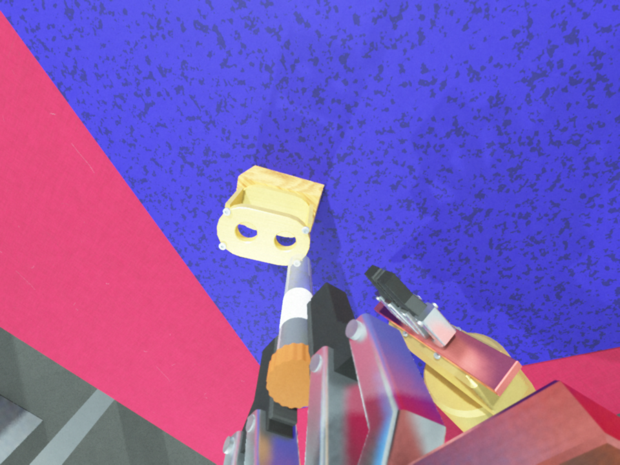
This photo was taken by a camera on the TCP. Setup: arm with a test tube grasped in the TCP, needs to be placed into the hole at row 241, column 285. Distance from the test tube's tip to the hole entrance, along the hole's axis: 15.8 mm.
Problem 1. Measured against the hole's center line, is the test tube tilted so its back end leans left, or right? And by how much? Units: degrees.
1° right

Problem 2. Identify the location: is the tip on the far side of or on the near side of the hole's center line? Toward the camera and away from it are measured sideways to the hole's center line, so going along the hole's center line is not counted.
Far side

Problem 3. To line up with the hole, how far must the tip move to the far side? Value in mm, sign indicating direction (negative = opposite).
-4.9

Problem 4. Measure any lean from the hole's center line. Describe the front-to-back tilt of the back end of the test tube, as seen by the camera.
Leaning toward the camera
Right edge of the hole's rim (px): [296, 243]
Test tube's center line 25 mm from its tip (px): [299, 280]
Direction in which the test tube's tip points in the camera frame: [-0.02, -0.26, 0.97]
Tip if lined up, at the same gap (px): [282, 253]
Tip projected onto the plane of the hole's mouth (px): [301, 251]
